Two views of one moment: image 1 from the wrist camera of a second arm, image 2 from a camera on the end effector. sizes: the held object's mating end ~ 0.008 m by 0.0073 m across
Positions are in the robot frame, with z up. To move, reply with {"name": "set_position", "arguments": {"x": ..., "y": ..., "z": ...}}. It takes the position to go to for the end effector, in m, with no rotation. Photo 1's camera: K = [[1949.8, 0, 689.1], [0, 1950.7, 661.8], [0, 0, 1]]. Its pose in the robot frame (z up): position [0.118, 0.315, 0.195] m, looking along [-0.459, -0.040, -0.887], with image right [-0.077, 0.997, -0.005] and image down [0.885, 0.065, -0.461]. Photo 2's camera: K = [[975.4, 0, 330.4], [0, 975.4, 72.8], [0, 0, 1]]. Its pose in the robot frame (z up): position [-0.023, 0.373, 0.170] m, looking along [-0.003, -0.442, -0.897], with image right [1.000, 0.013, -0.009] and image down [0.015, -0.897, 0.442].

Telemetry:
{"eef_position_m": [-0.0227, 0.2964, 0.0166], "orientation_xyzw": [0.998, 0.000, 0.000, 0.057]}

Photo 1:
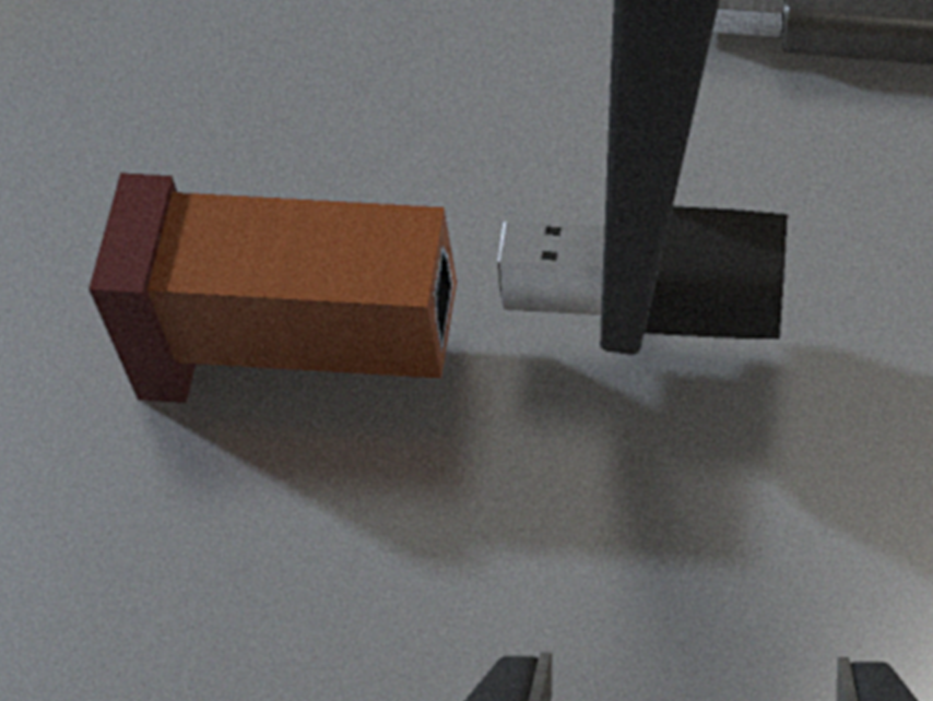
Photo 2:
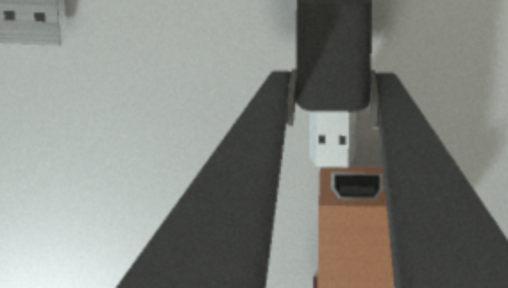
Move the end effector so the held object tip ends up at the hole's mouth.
{"name": "set_position", "arguments": {"x": -0.0181, "y": 0.2900, "z": 0.0161}}
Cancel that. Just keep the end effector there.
{"name": "set_position", "arguments": {"x": -0.0227, "y": 0.2964, "z": 0.0166}}
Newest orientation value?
[0.998, 0.000, 0.000, 0.057]
